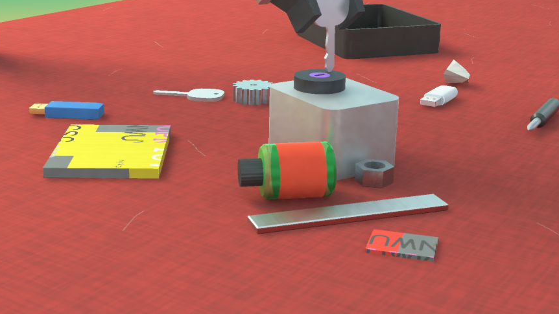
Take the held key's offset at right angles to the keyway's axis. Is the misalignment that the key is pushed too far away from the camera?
Yes
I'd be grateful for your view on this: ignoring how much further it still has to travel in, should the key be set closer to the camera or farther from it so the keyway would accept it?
closer
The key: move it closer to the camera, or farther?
Closer
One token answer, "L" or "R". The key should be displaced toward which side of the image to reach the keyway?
L
